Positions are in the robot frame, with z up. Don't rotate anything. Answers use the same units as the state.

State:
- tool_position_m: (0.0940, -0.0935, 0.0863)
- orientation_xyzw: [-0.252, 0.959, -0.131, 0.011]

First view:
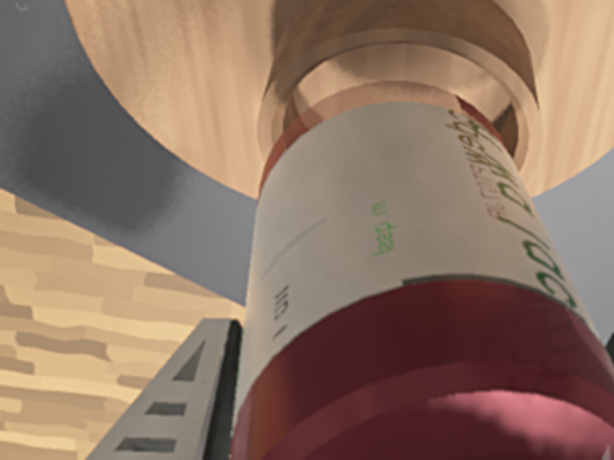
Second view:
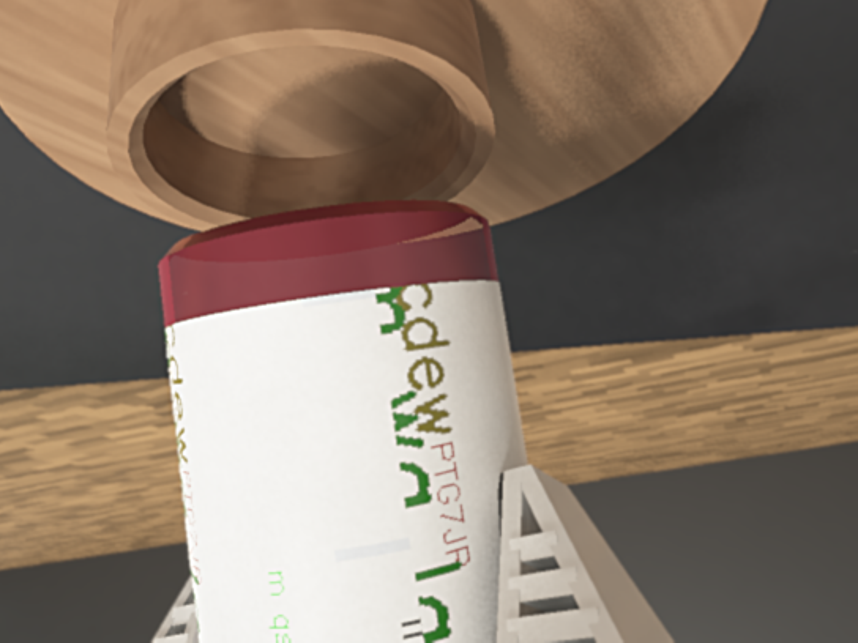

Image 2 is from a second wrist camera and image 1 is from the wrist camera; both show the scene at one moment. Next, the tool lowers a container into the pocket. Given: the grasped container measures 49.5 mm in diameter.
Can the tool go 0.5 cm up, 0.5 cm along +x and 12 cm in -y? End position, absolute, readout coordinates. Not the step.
(0.0990, -0.2135, 0.0913)
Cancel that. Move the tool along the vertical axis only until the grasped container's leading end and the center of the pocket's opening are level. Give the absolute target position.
(0.0940, -0.0935, 0.0721)
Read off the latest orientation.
[-0.252, 0.959, -0.131, 0.011]
